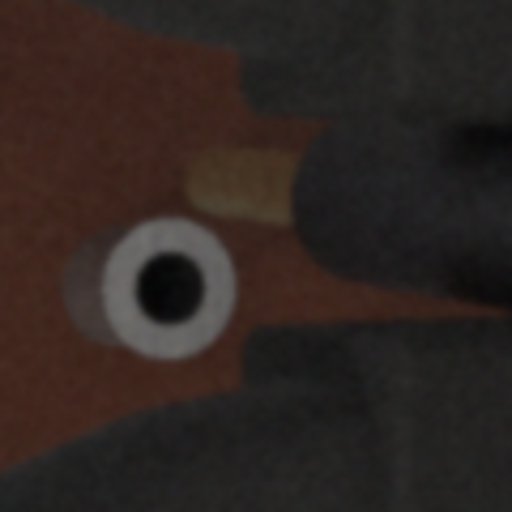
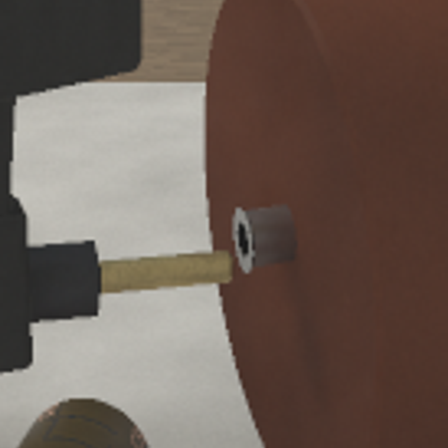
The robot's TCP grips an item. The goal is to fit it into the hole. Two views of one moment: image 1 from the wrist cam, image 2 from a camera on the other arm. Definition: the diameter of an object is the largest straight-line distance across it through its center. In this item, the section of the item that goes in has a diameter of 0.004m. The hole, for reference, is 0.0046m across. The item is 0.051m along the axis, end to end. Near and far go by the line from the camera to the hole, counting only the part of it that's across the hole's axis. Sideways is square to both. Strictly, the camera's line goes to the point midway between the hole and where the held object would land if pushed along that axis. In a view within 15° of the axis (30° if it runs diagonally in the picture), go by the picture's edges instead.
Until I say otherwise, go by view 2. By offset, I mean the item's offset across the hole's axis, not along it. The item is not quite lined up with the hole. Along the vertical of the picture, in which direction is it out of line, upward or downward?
Downward

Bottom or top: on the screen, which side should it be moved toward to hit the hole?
top

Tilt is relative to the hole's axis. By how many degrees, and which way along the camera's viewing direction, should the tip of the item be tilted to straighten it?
3° away from the camera

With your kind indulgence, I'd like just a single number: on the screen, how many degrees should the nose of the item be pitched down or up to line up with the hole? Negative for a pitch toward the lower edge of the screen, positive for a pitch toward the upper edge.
+4°

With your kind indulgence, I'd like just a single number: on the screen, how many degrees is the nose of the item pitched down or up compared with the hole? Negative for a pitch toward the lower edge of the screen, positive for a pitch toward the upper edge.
-4°

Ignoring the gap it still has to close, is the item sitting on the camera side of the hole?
Yes

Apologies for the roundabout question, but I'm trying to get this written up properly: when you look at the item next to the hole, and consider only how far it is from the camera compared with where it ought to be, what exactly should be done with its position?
Move it farther from the camera

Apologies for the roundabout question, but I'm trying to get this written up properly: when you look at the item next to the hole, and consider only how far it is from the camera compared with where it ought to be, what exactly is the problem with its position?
It's too close to the camera
